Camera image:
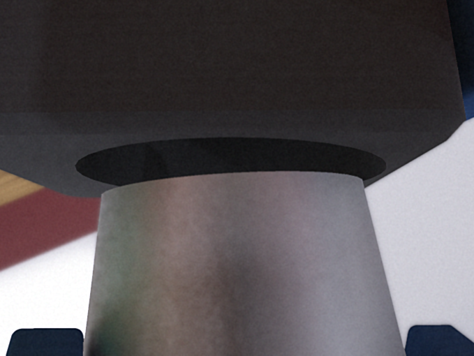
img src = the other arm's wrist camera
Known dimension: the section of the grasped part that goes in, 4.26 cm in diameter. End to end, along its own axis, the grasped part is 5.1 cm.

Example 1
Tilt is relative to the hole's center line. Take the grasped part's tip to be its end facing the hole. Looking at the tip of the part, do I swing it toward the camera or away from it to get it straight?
Away
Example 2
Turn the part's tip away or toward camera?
away
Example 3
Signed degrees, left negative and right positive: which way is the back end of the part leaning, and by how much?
+3.1°
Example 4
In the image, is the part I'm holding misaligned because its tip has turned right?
No
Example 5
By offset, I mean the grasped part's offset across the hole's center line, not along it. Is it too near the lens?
Yes
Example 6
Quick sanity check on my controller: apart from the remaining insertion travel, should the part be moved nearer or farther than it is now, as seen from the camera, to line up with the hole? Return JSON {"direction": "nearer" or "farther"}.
{"direction": "farther"}
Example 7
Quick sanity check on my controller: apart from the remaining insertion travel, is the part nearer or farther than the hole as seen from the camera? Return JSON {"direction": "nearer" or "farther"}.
{"direction": "nearer"}
